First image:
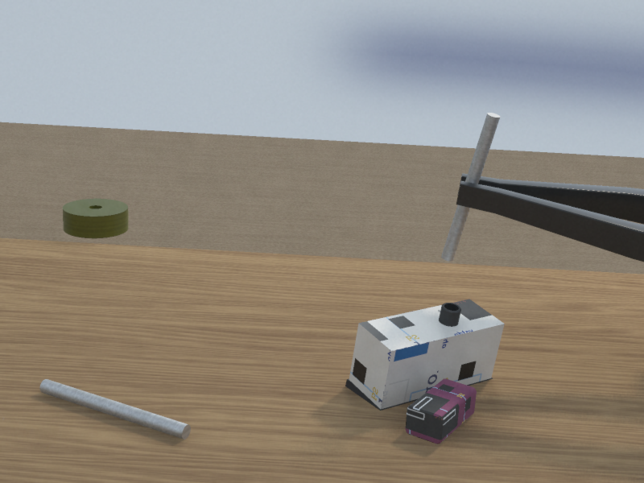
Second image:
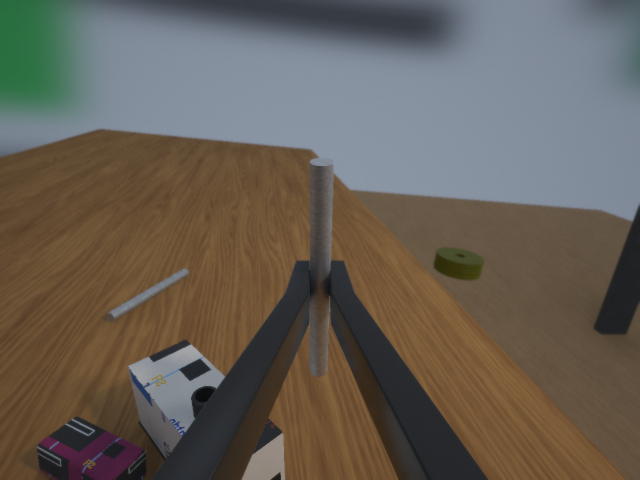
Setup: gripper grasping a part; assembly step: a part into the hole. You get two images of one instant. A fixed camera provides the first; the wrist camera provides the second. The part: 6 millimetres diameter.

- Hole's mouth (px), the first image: (451,307)
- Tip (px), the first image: (447,258)
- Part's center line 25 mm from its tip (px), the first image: (462,212)
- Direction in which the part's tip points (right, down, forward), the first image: [-0.23, 0.88, 0.43]
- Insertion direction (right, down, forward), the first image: [-0.13, 0.90, 0.42]
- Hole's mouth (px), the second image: (204,394)
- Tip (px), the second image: (318,369)
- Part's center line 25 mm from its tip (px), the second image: (319,312)
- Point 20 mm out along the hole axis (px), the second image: (198,346)
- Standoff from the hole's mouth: 6.0 mm
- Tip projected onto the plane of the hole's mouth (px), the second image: (318,383)
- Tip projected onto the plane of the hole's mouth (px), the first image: (444,269)

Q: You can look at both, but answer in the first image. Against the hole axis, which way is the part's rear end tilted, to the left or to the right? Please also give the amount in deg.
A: 6° right

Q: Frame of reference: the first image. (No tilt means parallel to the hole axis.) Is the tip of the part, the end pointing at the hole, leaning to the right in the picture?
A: No

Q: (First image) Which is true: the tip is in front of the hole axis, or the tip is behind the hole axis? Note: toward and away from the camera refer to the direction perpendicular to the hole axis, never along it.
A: Behind

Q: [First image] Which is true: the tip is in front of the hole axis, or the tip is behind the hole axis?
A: Behind

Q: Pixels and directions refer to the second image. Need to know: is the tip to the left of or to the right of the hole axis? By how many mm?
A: 38.2 mm right

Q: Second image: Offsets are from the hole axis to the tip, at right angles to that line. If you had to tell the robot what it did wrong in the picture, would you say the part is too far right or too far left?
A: I'd say it's too far right.

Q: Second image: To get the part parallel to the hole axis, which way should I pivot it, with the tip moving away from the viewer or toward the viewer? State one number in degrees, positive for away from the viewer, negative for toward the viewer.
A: -6
